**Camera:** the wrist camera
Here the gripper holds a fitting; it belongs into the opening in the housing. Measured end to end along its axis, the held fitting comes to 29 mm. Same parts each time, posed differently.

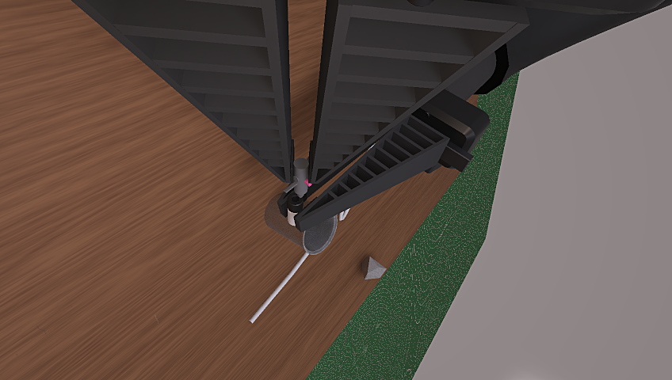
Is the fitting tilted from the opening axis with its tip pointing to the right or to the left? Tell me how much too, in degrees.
Right, 1 degree

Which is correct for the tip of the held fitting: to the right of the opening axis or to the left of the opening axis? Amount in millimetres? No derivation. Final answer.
Right, 3.0 mm

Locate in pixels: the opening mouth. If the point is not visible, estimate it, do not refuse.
x=295, y=198

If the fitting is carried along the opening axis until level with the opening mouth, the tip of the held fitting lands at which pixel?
x=300, y=198

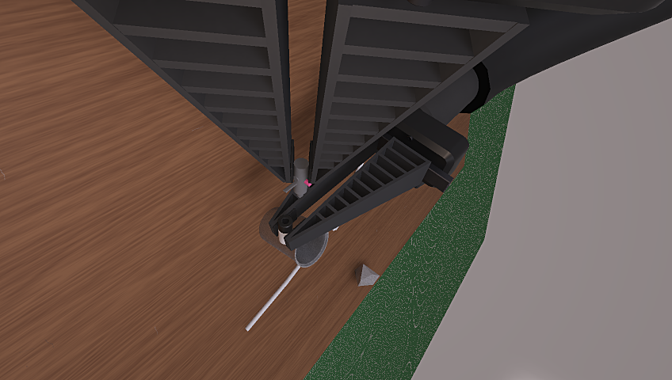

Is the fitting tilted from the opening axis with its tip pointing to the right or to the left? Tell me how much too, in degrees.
0 degrees

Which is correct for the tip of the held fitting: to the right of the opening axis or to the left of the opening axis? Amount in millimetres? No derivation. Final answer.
Right, 8.9 mm

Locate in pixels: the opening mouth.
x=285, y=220

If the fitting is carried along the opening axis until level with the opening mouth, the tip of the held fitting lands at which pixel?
x=299, y=217

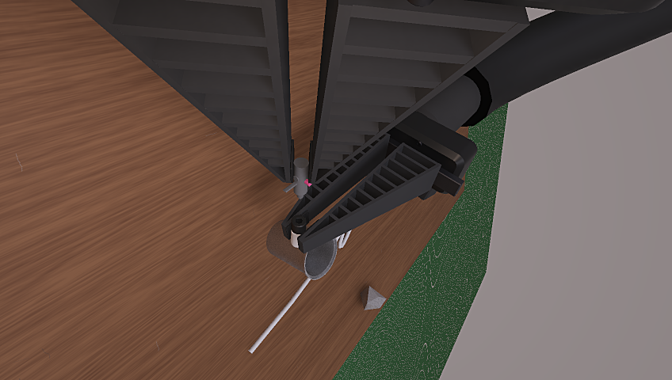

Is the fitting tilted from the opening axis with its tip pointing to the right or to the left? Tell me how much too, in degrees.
0 degrees

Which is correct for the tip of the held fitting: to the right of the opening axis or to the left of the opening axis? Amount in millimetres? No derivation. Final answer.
Right, 0.1 mm

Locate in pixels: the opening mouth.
x=299, y=220

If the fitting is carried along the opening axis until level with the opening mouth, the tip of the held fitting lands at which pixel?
x=299, y=219

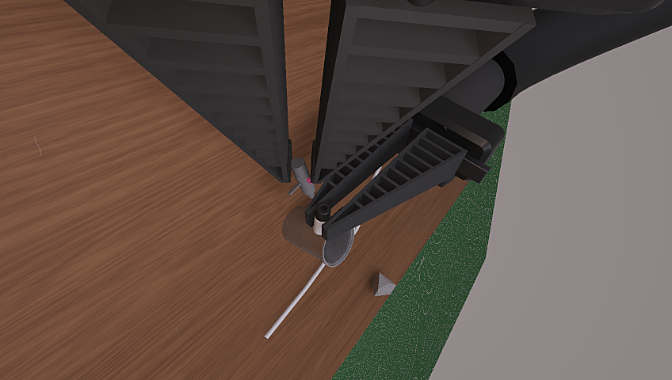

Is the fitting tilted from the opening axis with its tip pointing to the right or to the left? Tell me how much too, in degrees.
Right, 19 degrees

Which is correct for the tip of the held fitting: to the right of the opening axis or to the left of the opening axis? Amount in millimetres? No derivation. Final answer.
Left, 7.6 mm

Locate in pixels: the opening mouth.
x=323, y=207

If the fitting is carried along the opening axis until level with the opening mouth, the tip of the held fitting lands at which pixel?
x=311, y=207
